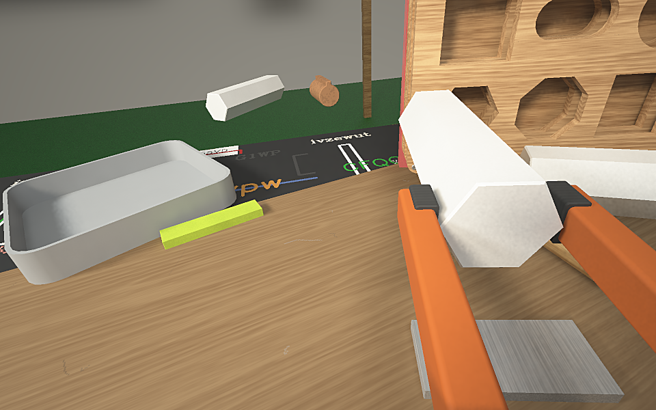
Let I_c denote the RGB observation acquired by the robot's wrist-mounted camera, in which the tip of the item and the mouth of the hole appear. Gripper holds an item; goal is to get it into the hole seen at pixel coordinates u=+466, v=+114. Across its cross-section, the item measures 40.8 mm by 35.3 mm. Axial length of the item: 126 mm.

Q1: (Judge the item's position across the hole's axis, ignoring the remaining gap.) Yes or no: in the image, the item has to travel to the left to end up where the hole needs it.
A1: No

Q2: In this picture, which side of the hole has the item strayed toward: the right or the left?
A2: It has strayed toward the left.

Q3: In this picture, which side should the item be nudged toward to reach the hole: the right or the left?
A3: It should be nudged toward the right.

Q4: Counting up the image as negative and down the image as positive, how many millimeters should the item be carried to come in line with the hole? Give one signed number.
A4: -1.4 mm

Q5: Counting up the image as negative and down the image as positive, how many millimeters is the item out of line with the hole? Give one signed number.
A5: +1.4 mm
